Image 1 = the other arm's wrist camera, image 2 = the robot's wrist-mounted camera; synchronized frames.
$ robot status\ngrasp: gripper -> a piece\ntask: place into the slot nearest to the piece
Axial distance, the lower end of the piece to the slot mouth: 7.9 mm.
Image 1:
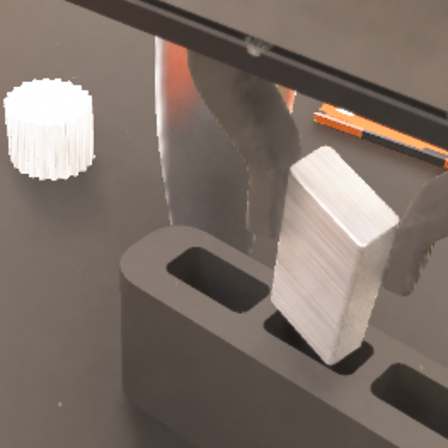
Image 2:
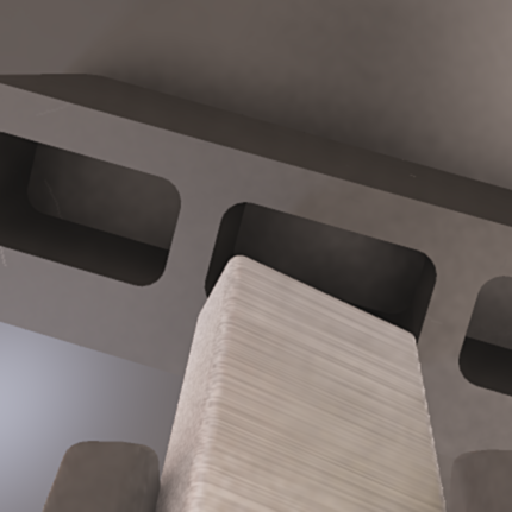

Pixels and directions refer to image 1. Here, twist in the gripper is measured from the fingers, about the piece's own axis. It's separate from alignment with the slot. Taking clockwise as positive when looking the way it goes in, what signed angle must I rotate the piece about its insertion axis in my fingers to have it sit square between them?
-27°
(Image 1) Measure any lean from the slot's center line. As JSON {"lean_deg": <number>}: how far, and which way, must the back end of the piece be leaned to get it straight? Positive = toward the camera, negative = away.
{"lean_deg": -17}
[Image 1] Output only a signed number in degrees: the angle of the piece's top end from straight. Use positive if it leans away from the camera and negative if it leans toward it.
-17
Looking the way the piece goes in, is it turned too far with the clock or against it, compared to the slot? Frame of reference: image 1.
With it
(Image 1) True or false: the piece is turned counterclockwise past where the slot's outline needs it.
False
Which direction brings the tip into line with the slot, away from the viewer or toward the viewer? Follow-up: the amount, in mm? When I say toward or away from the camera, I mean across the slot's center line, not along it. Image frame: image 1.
away, 3.3 mm
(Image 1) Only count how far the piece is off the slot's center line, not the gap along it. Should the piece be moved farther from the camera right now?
Yes
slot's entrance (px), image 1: (318, 337)
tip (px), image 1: (315, 321)
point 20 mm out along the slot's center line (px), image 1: (331, 273)
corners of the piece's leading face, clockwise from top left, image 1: (268, 298), (301, 277), (363, 344), (329, 367)
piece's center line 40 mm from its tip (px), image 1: (339, 216)
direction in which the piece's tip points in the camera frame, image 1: [-0.01, 0.38, 0.93]
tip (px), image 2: (307, 329)
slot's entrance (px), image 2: (318, 281)
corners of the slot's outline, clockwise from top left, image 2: (227, 195), (443, 257), (410, 366), (198, 304)
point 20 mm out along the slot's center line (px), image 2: (302, 330)
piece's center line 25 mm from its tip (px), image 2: (303, 491)
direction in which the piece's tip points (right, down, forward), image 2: [0.02, -0.38, 0.92]
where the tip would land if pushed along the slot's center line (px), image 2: (313, 310)
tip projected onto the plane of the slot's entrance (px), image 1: (310, 345)
